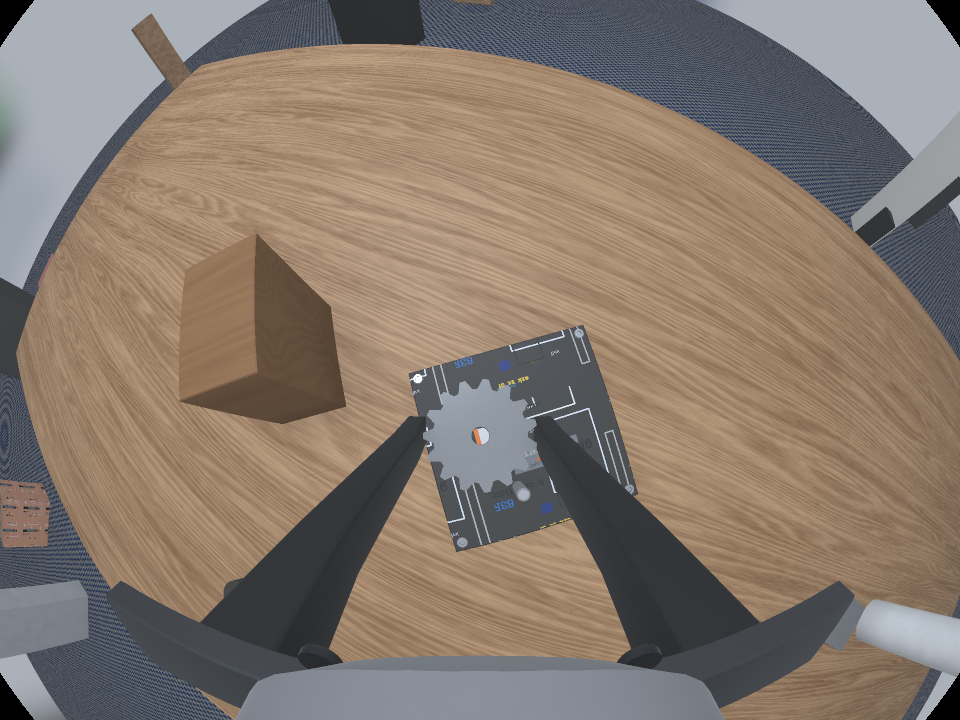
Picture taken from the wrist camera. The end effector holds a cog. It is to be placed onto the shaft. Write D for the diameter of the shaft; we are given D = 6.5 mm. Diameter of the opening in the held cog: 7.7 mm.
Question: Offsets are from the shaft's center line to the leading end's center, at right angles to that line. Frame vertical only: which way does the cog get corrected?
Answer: Toward the bottom

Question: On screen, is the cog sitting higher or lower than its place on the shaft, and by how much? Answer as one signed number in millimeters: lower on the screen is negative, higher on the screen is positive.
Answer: +28 mm

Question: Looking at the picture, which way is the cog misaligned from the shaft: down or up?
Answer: Up

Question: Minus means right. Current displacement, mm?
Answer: 20 mm

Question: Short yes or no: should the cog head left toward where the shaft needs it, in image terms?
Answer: No

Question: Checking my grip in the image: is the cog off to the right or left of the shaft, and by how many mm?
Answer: Left, 20 mm
